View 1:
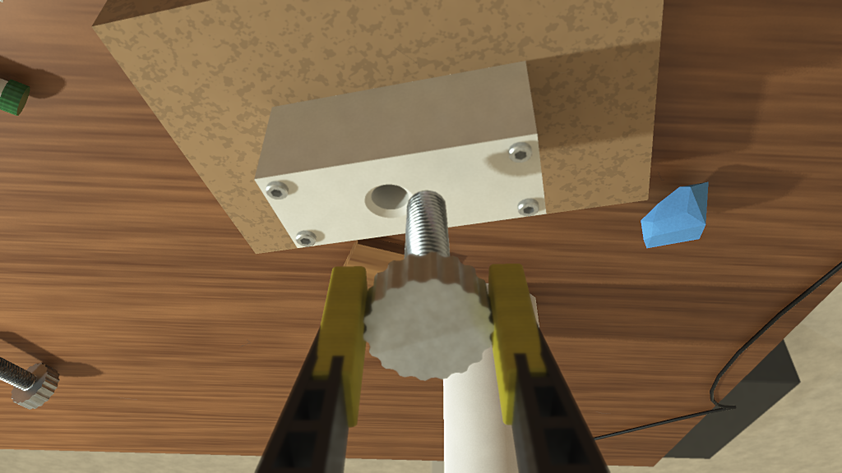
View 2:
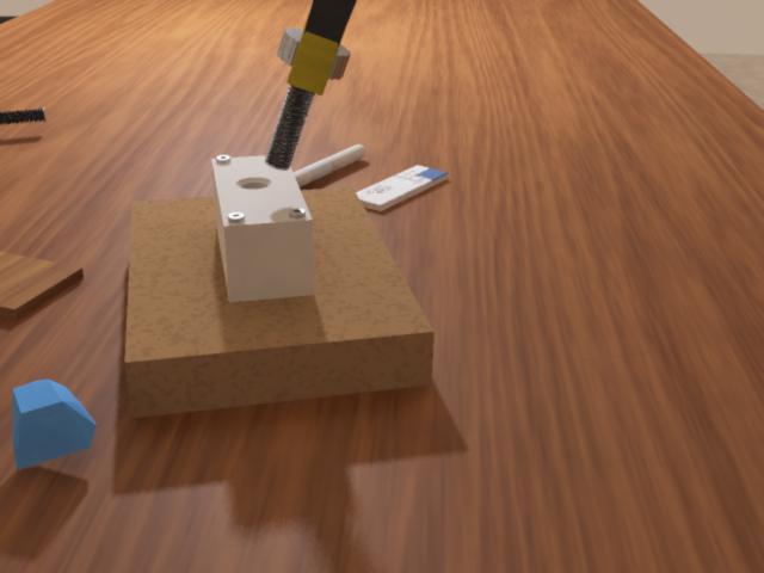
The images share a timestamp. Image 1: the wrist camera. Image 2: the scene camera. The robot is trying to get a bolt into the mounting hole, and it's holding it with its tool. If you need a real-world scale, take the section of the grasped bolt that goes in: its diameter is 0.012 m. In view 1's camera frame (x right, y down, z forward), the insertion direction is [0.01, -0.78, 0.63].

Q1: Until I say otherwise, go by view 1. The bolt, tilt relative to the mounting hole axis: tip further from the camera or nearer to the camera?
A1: further

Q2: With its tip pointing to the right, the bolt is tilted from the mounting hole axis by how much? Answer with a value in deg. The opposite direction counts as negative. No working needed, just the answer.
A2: 0

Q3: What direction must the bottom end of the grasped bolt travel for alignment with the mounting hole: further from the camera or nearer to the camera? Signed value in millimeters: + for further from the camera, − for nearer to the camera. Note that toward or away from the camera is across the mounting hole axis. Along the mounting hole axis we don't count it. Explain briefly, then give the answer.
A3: View 1: tip at (426, 206), mounting hole at (389, 201)
View 2: tip at (276, 164), mounting hole at (254, 183)
Let g be the gap along the axis, d the offset away from view 1's camera, and s the offset to the right in view 1
s ≈ 11.4 mm
In view 1 it looks 0.9 mm out along the axis: 0.75 g + 0.66 d - 0.02 s = 0.9
In view 2 it looks 10.3 mm across the axis (right is positive): -0.98 d - 0.18 s = 10.3
Solving: g = 12.6 mm, d = -12.6 mm
Final answer: 12.6

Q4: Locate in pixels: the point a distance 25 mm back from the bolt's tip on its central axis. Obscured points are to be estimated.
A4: (427, 253)

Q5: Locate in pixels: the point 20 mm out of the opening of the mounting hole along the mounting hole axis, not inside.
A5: (387, 250)

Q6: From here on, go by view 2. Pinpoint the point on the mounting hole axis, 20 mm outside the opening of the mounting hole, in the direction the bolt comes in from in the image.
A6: (251, 140)

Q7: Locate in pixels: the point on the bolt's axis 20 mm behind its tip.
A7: (290, 123)

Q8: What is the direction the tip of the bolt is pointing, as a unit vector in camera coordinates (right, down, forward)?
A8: [-0.35, 0.84, 0.42]

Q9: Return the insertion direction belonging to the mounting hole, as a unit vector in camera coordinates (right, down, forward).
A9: [-0.01, 0.90, 0.44]

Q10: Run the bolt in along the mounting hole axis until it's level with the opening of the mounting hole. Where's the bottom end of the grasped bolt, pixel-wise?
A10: (277, 192)

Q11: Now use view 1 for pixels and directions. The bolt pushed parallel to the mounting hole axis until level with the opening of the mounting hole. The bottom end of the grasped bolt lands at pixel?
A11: (426, 175)

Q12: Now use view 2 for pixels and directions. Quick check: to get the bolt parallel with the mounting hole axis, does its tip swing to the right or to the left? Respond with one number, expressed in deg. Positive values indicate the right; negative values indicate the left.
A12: 19

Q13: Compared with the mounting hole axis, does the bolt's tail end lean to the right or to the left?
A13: right
